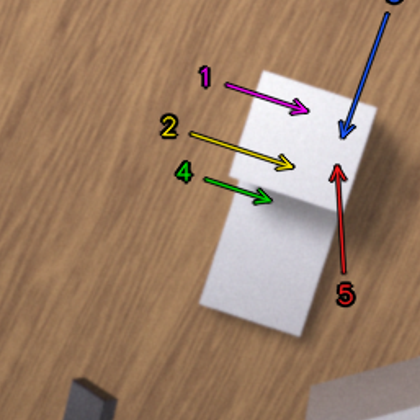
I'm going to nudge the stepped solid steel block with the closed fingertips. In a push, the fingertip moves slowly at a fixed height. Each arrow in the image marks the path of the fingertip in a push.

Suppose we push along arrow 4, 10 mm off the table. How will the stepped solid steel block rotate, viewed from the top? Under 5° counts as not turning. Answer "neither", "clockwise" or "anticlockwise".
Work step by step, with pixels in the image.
The push goes from (205, 179) to (269, 200).
In the image, it goes mostly right.
The center of mass is at (297, 171).
The push's line passes below the center of mass.
Pushing right, below the center of mass, turns it counterclockwise.
Answer: anticlockwise
